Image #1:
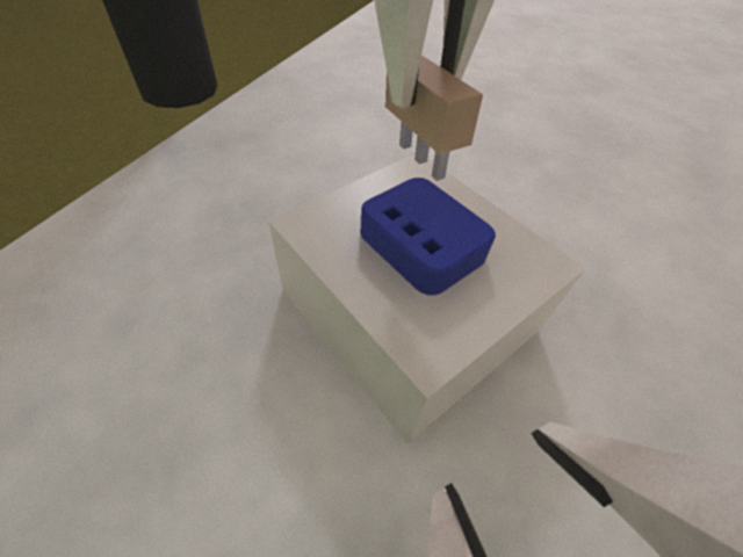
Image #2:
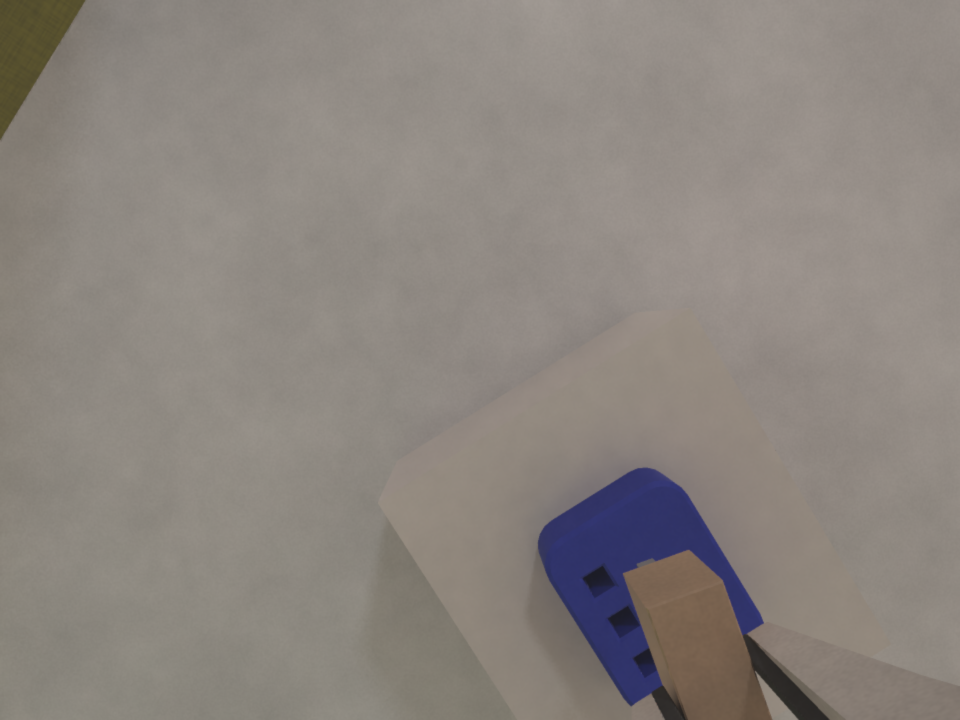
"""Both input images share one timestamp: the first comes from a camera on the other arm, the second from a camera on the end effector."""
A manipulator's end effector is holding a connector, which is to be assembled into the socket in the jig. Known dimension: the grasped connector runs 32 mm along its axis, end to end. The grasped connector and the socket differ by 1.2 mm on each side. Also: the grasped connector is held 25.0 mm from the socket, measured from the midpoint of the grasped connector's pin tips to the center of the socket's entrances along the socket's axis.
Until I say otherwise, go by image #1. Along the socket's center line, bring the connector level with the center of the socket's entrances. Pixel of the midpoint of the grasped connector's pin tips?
(412, 210)
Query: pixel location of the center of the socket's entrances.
(411, 228)
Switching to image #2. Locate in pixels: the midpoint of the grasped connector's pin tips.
(666, 623)
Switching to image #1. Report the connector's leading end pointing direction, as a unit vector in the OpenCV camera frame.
[0.00, 0.66, 0.75]
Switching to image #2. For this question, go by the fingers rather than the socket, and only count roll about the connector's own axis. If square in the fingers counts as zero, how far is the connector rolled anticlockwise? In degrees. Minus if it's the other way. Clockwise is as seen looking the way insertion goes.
-12.2
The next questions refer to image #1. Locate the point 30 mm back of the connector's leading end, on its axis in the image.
(431, 79)
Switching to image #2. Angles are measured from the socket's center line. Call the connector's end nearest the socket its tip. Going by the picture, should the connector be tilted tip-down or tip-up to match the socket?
tip-up
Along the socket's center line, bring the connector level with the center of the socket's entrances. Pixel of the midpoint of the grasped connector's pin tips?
(634, 577)
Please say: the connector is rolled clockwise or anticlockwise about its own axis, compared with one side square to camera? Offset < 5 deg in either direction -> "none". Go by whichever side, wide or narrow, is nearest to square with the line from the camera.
Clockwise
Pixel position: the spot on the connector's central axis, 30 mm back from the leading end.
(720, 699)
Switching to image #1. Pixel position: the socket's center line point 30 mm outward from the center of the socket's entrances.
(423, 168)
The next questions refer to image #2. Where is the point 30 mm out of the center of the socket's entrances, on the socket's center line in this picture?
(662, 691)
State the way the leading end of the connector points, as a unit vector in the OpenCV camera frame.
[0.00, 0.00, 1.00]
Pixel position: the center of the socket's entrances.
(624, 623)
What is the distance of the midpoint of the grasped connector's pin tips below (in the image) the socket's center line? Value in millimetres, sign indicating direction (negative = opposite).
-11.4
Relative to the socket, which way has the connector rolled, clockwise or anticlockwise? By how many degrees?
Clockwise, 12.2 deg
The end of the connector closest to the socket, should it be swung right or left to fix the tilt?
It should be swung left.
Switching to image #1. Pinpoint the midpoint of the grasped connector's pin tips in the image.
(420, 160)
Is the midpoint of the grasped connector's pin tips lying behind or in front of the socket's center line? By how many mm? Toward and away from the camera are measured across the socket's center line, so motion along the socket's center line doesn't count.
Behind, 11.6 mm
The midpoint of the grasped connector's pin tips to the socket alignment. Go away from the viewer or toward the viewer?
Toward
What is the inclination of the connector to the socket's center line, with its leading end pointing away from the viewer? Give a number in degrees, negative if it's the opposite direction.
-2.1
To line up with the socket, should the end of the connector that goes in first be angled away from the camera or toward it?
away
